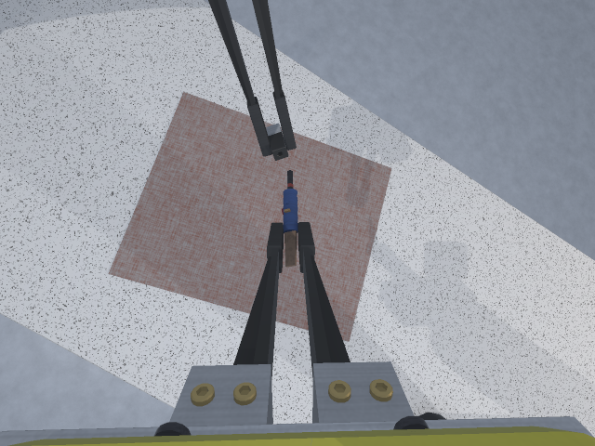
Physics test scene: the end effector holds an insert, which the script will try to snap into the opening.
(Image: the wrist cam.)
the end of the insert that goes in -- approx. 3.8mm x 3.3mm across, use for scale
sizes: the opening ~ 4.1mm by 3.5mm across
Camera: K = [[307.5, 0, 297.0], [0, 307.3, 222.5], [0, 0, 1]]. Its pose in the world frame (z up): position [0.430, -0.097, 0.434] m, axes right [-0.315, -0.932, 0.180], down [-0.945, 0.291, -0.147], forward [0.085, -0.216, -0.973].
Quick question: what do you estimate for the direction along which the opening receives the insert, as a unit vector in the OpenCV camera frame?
[-0.20, -0.79, 0.59]
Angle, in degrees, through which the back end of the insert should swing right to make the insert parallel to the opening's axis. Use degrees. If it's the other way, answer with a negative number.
12
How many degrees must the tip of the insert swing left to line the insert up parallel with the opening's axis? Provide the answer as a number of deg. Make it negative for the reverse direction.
12
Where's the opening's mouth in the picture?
(280, 154)
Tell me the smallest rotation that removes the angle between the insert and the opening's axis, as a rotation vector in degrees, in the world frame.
[7, 10, 8]
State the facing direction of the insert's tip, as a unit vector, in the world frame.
[0.89, -0.34, -0.31]
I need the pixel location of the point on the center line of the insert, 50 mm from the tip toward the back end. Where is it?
(290, 247)
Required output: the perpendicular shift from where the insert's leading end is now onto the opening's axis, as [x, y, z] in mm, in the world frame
[-0.3, 2.8, -1.5]
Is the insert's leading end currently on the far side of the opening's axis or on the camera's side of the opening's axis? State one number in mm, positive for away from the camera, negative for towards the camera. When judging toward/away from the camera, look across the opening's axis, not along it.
-0.9
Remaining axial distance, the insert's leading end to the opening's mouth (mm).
18.6 mm
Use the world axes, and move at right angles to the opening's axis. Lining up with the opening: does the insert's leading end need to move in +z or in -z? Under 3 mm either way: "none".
none
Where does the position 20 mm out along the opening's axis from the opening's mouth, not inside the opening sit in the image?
(285, 175)
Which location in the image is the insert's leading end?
(289, 171)
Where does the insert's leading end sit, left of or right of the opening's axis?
Right
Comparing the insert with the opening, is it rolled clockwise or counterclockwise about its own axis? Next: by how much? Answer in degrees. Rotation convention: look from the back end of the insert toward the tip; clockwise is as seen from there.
Unclear from this view: somewhere between 20° clockwise and 32° counterclockwise. I'd look again from closer, or from another side.
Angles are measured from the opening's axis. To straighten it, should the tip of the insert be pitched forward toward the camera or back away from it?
The tip should be pitched back away from the camera.
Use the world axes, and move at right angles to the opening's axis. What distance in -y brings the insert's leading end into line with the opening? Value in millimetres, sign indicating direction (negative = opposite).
-2.8
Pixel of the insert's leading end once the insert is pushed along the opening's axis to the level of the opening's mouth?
(284, 151)
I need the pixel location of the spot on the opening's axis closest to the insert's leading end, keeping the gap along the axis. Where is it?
(285, 174)
